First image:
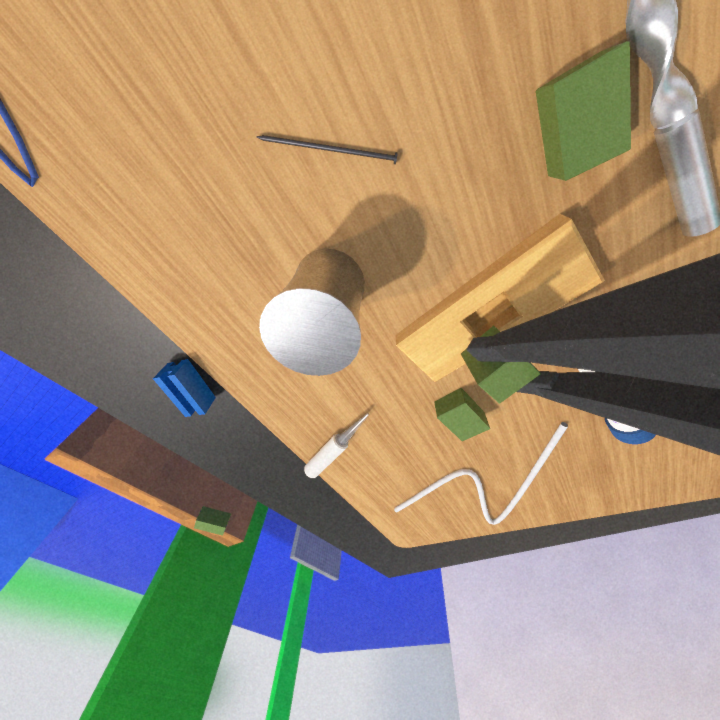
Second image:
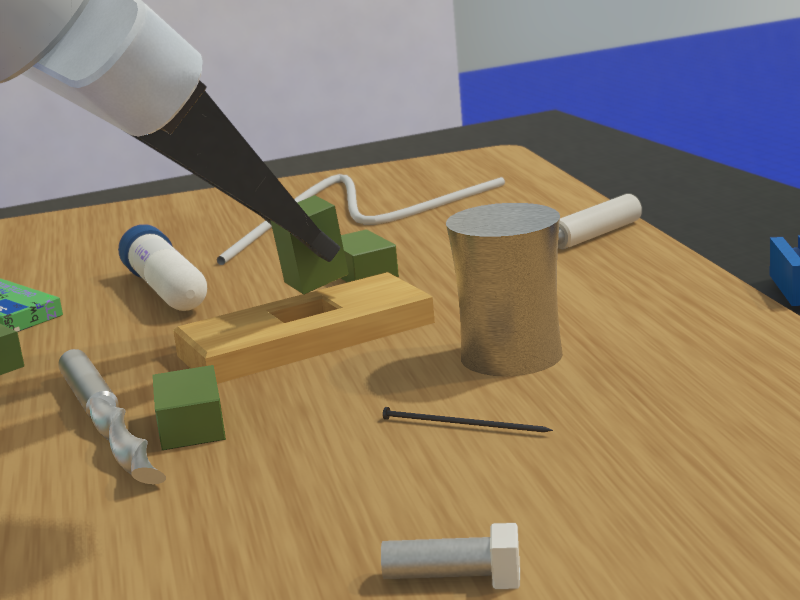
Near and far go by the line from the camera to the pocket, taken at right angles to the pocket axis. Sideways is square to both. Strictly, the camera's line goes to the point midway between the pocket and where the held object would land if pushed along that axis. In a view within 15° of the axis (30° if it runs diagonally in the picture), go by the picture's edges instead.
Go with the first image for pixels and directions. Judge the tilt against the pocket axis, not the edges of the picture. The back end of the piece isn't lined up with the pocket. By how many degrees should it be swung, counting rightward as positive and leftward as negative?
-6°

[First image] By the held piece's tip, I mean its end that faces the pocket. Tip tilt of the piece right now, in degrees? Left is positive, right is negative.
+6°

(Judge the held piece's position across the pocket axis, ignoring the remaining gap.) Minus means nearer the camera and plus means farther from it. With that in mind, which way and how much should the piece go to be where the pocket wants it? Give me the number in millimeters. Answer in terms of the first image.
-10.2 mm

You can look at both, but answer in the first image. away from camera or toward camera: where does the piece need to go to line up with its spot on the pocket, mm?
toward camera, 10.2 mm

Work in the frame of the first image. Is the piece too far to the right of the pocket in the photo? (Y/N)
N

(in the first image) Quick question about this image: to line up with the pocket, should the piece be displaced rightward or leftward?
It should be displaced rightward.

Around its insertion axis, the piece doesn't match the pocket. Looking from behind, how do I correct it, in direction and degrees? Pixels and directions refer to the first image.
Clockwise by 5°

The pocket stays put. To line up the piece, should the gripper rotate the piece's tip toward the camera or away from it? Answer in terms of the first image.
Rotate the tip 7° toward the camera.

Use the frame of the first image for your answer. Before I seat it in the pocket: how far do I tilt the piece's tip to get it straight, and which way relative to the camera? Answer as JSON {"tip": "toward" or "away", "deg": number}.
{"tip": "toward", "deg": 7}

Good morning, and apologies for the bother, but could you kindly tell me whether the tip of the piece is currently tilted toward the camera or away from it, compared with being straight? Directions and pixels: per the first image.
Away
